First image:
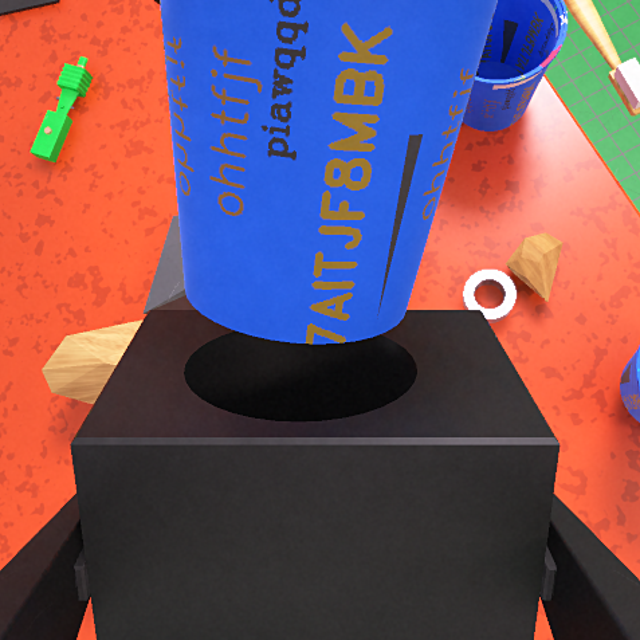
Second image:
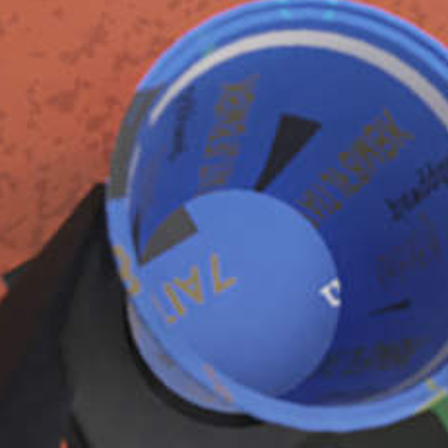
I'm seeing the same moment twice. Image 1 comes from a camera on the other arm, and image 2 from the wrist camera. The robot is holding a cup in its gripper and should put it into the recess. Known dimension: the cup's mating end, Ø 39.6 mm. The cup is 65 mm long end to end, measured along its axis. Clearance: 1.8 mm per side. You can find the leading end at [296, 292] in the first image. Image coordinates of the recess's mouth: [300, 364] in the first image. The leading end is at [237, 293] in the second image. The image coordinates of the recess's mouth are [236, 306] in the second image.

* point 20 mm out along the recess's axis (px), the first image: [300, 261]
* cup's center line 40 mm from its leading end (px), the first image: [320, 59]
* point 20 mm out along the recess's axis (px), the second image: [242, 284]
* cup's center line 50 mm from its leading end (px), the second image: [301, 222]
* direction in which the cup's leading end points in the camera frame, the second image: [-0.23, 0.46, 0.86]
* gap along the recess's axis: 1.44 cm
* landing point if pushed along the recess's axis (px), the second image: [233, 309]
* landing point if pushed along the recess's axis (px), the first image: [297, 364]
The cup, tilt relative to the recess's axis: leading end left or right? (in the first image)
left
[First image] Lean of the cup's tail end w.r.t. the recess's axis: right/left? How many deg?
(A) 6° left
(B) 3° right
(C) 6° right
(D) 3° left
C
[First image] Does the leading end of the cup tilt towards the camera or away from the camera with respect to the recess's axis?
away
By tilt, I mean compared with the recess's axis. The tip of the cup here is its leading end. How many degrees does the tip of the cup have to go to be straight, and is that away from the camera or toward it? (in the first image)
4°, toward the camera
